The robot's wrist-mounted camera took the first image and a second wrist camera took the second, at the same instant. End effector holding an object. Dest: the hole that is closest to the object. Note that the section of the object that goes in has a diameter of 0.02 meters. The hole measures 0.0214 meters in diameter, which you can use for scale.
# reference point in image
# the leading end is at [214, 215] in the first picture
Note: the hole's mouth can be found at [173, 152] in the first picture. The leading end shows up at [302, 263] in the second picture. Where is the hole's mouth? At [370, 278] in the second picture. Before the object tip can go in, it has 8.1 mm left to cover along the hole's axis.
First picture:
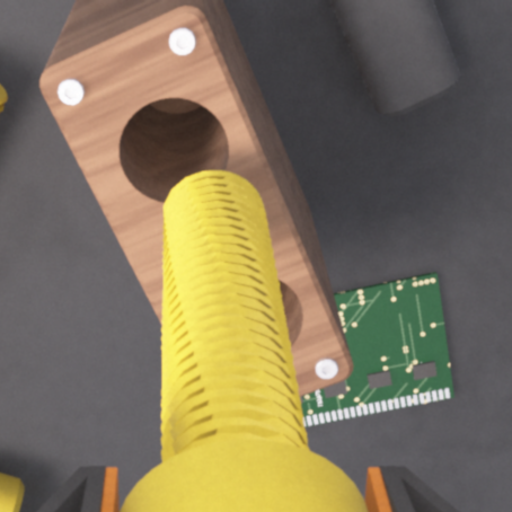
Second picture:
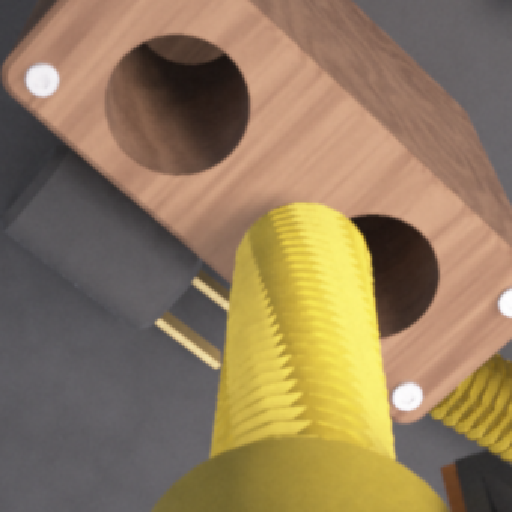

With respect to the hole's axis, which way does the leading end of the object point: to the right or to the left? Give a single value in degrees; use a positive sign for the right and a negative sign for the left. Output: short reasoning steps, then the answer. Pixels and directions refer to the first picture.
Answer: Leading end at [214, 215]
50 mm back along its center line: [227, 364]
If it were straight, that would be at [222, 342]
The difference has a component of 4.8 px to the right
At about 6.66 px/mm, that's 4.8 / 6.66 = 0.7 mm
Its rear end leans asin(0.7 / 50) = 1° that way, so its leading end points to the left
Answer: -1

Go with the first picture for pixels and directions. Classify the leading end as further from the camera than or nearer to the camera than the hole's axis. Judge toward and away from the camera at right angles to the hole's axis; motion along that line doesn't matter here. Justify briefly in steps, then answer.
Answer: The first picture: leading end at [214, 215], hole at [173, 152]
The second picture: leading end at [302, 263], hole at [370, 278]
Let g be the gap along the axis, d the offset away from the first picture's camera, and s the offset to the right in the first picture
s ≈ 7.5 mm
In the first picture it looks 11.6 mm out along the axis: 0.32 g + 0.95 d - 0.05 s = 11.6
In the second picture it looks -4.2 mm out along the axis: 0.42 g - 0.89 d + 0.17 s = -4.2
Solving: g = 8.0 mm, d = 9.9 mm
Answer: further

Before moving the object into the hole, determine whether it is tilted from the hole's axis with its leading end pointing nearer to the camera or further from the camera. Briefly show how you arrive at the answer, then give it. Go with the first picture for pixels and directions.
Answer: If it were straight, the object would be seen about 22° from end-on
It's seen about 27° from end-on
Its rear end leans 27 - 22 = 5° further from the camera, so its leading end points nearer to the camera
Answer: nearer

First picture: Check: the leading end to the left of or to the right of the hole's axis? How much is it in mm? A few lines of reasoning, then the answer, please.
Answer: Leading end at [214, 215], hole at [173, 152]
Gap along the axis ≈ 8.1 mm
Pushed straight in, it lands at [213, 199]
Its miss has a component of 38.2 px to the right
Scale that way ≈ 5.11 px/mm
Offset = 38.2 / 5.11 = 7.5 mm
Answer: right, 7.5 mm

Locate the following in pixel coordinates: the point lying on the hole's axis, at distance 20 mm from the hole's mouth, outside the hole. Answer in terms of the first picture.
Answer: [172, 188]

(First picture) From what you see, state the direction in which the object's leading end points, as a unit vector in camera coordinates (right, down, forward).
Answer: [-0.02, -0.55, 0.84]

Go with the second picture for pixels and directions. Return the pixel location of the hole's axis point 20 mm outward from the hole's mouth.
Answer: [382, 336]

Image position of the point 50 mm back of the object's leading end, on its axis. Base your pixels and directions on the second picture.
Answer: [301, 411]

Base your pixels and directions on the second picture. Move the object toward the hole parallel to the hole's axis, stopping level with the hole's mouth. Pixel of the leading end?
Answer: [300, 242]
